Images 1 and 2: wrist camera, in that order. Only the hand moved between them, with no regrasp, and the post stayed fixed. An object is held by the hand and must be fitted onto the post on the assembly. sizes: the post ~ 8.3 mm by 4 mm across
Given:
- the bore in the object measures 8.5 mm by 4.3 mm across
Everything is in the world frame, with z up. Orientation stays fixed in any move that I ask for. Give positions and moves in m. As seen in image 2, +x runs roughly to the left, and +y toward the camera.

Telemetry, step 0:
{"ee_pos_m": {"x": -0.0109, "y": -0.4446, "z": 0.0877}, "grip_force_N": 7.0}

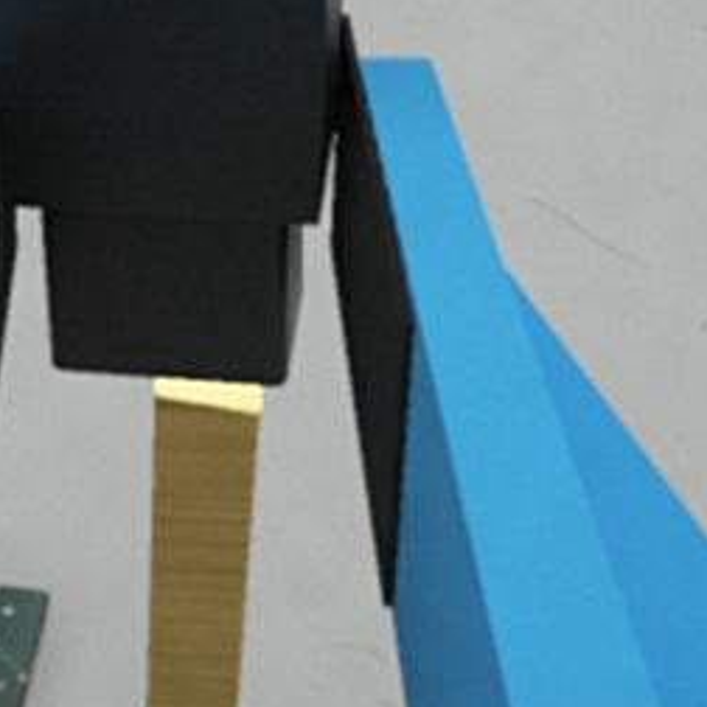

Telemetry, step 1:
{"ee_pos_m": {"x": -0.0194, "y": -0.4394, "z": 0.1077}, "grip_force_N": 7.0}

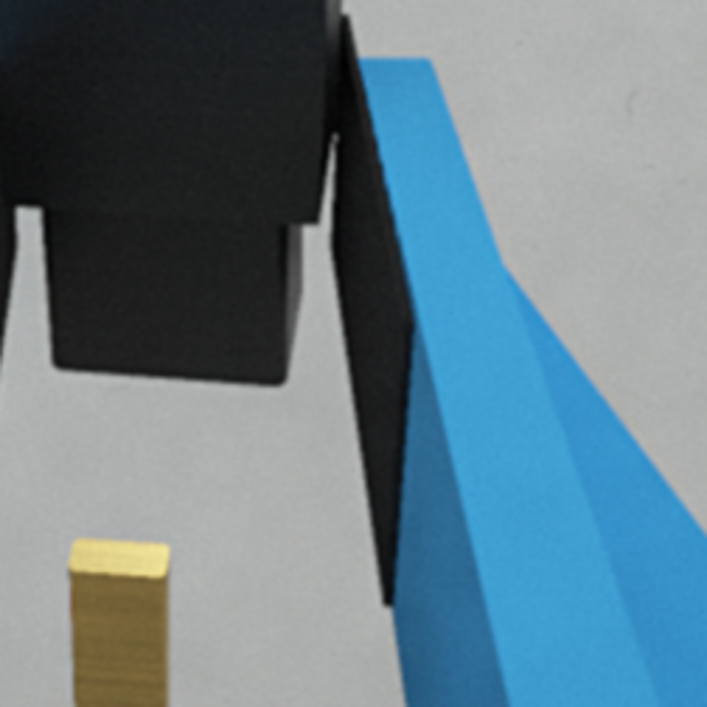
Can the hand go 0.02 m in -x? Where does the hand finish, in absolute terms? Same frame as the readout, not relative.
{"x": -0.0394, "y": -0.4394, "z": 0.1077}

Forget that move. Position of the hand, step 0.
{"x": -0.0109, "y": -0.4446, "z": 0.0877}

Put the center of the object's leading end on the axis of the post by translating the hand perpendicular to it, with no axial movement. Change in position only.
{"x": 0.0059, "y": -0.0045, "z": 0.0000}
